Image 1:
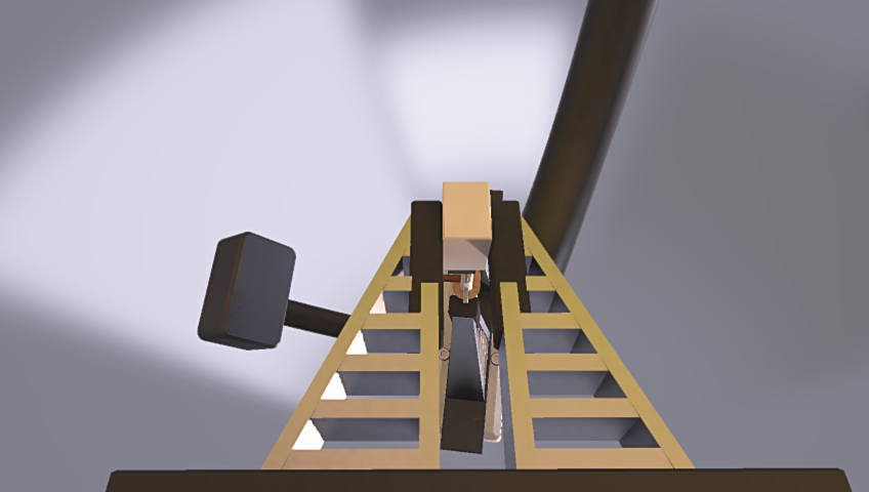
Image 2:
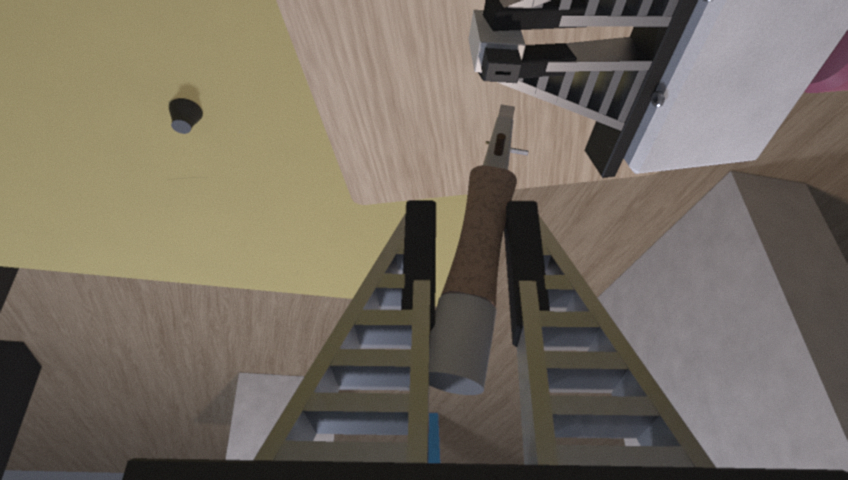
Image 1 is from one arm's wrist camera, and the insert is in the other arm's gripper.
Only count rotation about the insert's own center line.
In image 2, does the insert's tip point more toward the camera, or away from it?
away
